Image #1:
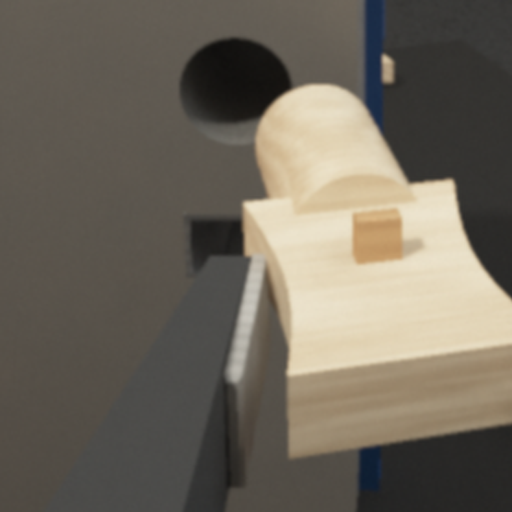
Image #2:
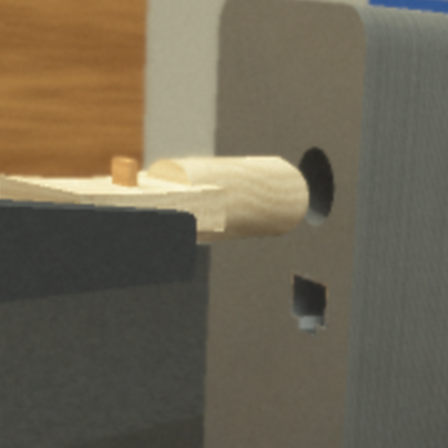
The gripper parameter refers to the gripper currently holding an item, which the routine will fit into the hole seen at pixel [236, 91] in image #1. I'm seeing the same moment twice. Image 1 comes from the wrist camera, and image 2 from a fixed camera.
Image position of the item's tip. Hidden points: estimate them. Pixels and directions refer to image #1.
(310, 131)
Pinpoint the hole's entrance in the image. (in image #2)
(314, 186)
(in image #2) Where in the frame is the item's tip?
(287, 196)
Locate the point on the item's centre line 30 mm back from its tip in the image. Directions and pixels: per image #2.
(139, 202)
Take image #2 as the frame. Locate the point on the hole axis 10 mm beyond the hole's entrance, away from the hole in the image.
(263, 185)
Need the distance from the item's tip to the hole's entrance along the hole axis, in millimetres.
10.6 mm
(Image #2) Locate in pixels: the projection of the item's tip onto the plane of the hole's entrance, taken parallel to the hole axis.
(342, 196)
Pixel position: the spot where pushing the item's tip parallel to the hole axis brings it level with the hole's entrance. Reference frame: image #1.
(317, 95)
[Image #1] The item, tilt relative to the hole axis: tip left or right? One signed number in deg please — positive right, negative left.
-14
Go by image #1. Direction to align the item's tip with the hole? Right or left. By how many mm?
left, 9.6 mm
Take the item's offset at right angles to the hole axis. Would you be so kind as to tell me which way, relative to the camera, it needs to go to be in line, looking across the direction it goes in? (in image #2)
Away from the camera
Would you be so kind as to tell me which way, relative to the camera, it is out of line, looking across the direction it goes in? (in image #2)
Toward the camera
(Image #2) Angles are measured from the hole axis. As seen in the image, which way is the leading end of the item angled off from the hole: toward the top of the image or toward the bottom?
top
